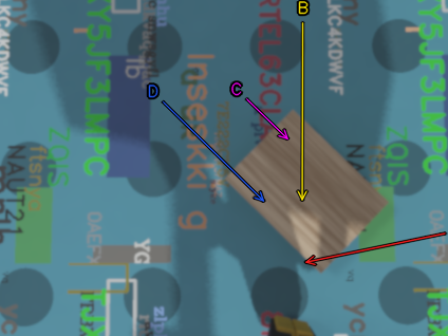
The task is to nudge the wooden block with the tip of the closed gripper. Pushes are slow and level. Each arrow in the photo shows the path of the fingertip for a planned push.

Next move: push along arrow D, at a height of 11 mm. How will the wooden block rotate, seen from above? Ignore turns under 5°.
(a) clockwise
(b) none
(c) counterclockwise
c
